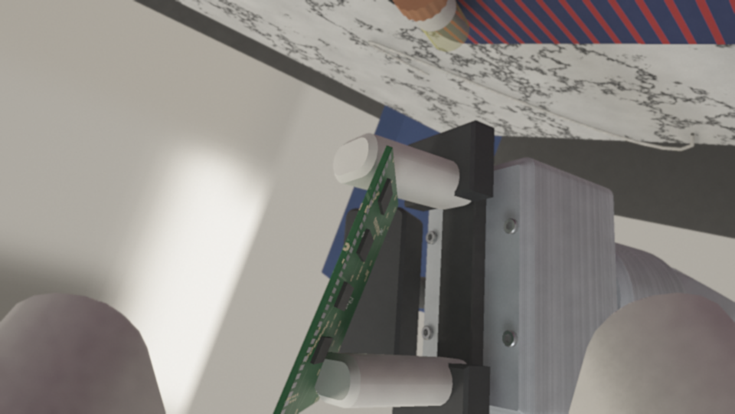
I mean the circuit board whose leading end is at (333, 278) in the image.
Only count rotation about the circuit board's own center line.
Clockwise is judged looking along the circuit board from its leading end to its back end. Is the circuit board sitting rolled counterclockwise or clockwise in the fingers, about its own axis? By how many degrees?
clockwise, 18 degrees

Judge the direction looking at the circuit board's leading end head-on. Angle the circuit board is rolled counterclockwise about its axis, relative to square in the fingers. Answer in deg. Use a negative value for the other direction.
-18

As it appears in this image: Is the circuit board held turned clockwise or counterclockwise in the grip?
clockwise
